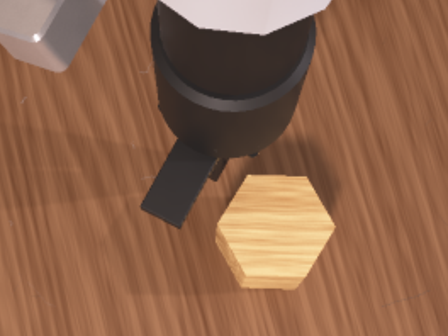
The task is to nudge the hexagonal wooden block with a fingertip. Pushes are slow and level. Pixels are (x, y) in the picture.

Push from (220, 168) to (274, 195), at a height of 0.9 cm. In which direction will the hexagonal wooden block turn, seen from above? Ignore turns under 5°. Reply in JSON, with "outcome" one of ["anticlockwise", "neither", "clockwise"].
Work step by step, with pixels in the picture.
In the picture, it goes mostly right.
The center of mass is at (272, 234). Projected to the push's height, it's at (270, 239).
The push's line passes above the center of mass.
Pushing right, above the center of mass, turns it clockwise.
Answer: {"outcome": "clockwise"}
